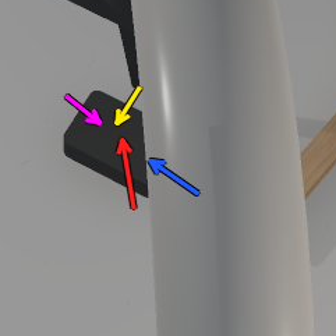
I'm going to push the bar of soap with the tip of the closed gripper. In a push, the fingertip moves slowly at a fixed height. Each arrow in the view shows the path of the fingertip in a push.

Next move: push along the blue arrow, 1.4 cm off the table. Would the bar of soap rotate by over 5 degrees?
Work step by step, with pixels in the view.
The push goes from (197, 193) to (150, 161).
In the view, it goes mostly left.
The center of mass is at (122, 143).
The push's line passes through the center of mass.
Pushing left, through the center of mass, slides it with almost no turn.
Answer: No.
